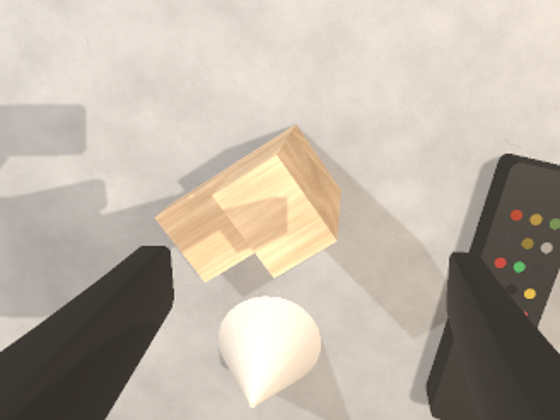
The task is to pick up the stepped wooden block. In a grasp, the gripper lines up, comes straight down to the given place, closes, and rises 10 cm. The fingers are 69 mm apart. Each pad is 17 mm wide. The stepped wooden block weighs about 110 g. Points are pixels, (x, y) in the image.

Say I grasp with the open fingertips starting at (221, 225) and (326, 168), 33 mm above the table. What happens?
It's held firmly, and lifts cleanly.
